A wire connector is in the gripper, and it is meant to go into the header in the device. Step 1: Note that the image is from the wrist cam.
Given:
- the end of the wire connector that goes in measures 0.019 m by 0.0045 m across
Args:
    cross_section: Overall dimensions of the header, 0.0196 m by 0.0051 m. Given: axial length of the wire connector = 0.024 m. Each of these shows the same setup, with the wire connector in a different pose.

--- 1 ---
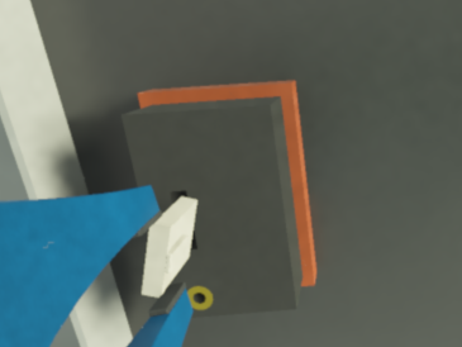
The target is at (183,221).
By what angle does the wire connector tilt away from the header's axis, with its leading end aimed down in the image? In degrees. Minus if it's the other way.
0

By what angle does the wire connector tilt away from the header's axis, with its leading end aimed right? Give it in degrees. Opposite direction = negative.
0

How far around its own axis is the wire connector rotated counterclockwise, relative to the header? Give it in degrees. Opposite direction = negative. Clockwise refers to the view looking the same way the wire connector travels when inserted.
-18
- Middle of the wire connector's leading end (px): (185,227)

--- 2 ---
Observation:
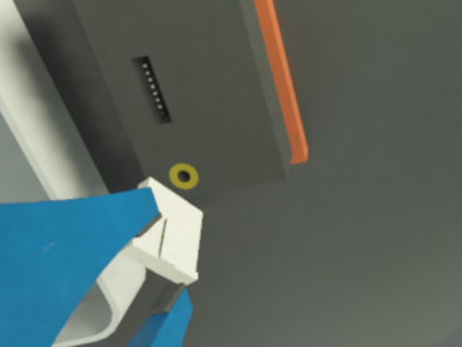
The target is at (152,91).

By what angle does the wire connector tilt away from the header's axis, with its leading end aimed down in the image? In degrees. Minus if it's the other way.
-21

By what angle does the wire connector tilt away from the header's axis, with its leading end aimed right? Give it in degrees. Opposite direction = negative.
-4

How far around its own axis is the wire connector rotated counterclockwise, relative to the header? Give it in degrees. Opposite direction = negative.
+24
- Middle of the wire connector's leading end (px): (171,198)

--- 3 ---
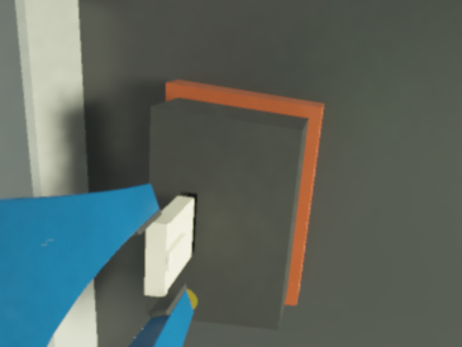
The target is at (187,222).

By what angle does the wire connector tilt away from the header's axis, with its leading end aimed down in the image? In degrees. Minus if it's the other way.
0

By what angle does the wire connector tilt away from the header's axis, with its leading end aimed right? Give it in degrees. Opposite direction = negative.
0

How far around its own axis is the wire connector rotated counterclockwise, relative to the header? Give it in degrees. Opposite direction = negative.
0
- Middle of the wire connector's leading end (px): (184,226)

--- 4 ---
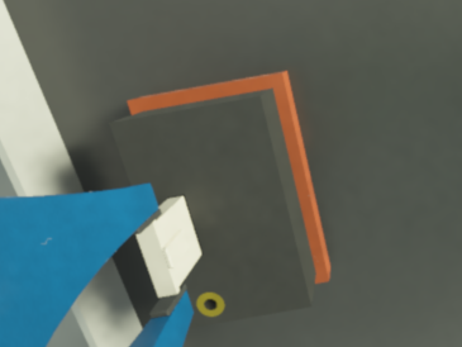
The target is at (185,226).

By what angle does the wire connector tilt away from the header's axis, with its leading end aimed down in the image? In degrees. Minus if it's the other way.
0

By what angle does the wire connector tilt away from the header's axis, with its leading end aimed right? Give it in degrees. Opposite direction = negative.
0

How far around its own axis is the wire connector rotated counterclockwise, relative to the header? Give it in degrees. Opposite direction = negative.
0
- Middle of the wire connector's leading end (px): (185,226)

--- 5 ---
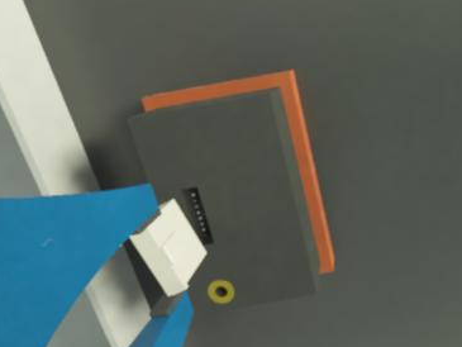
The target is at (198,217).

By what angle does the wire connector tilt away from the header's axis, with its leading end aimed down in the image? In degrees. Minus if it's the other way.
+2

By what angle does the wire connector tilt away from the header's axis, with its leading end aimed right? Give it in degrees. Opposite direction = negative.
-2

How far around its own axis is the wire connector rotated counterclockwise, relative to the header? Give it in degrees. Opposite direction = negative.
+14
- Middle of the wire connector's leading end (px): (184,229)

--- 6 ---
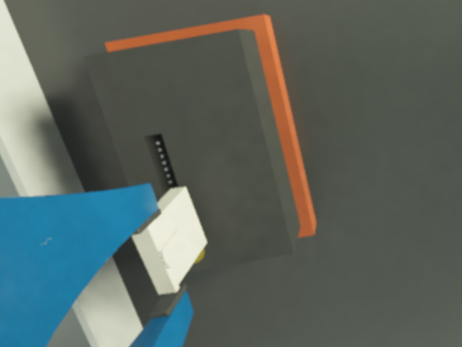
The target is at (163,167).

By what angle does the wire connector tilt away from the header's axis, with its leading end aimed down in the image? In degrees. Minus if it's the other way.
-9

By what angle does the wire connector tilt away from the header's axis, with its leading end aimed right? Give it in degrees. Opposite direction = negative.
+6

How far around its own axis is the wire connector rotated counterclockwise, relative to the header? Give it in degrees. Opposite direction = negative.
0
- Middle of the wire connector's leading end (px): (189,215)

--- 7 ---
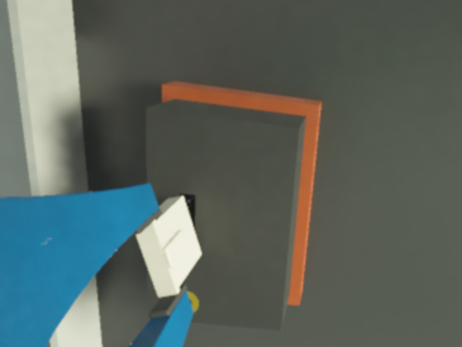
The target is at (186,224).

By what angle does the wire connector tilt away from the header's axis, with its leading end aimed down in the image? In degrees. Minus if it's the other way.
0

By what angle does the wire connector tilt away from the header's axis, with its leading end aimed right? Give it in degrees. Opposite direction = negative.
0

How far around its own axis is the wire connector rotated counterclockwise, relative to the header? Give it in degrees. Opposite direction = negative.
+18
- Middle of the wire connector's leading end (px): (185,226)

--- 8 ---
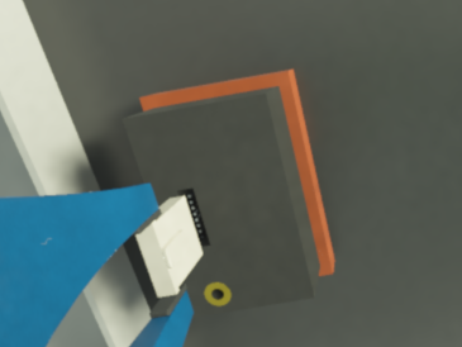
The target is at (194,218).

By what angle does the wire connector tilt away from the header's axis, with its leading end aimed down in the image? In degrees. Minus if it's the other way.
0

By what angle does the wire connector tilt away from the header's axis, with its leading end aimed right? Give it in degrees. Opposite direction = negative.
0

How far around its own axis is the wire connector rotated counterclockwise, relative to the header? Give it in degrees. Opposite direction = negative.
0
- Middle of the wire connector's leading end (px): (186,226)
